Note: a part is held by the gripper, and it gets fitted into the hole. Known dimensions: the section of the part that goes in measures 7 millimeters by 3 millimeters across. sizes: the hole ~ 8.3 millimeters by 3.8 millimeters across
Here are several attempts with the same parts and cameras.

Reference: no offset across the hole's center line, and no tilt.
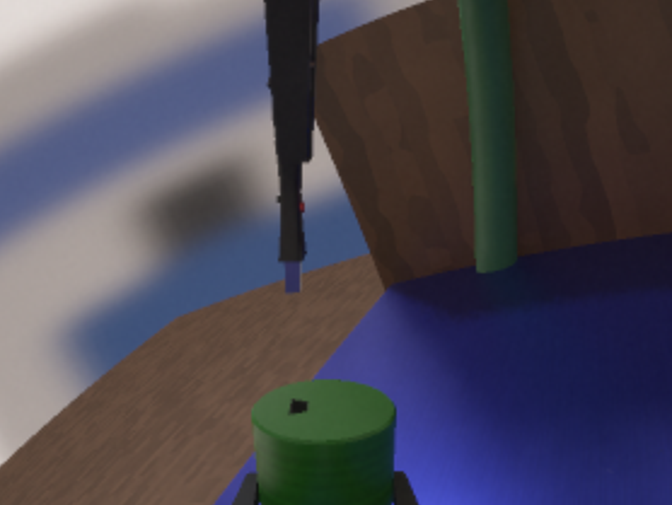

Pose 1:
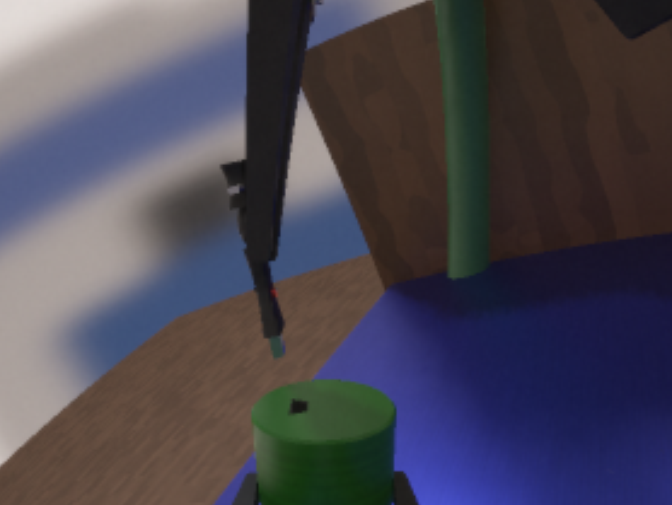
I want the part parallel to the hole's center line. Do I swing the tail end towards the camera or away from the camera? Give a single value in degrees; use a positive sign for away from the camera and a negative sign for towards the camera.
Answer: -1.4
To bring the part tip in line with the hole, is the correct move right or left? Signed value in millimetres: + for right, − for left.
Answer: 4.2
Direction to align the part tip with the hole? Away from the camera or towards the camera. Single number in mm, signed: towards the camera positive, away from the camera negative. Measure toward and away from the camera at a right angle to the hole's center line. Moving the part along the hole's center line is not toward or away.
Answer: 32.5
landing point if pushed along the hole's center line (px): x=280, y=359

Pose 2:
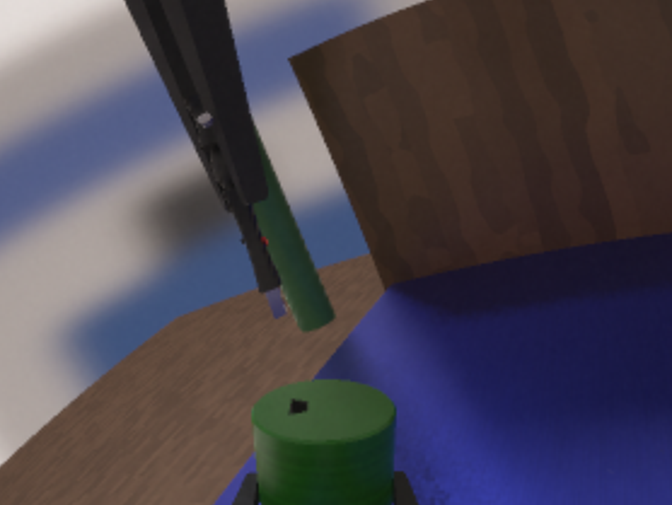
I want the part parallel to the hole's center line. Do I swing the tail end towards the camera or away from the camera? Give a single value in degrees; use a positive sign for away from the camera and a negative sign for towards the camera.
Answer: -4.2
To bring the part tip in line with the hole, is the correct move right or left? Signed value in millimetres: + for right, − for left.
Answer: 3.2
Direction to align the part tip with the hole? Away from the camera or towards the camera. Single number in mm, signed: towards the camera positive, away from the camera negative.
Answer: 11.8
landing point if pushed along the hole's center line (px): x=285, y=387

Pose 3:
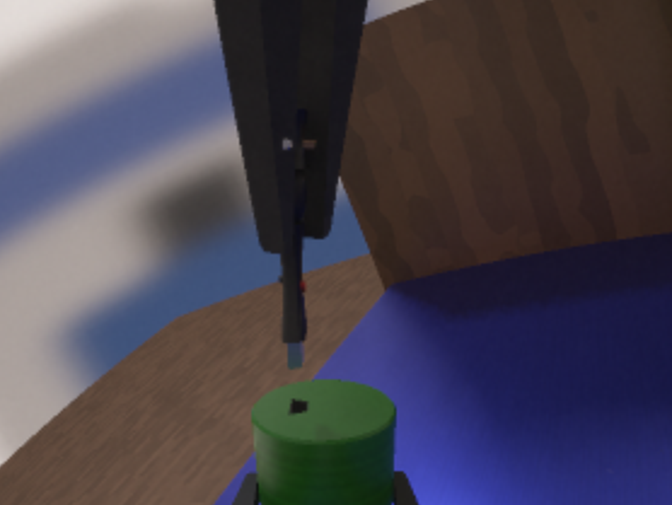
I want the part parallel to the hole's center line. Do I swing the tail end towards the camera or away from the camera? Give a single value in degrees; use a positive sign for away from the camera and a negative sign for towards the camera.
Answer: 0.0
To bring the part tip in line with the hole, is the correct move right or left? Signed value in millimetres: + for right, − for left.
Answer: 0.2
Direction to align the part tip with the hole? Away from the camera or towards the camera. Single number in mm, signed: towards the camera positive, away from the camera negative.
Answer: -0.2
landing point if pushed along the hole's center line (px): x=298, y=407
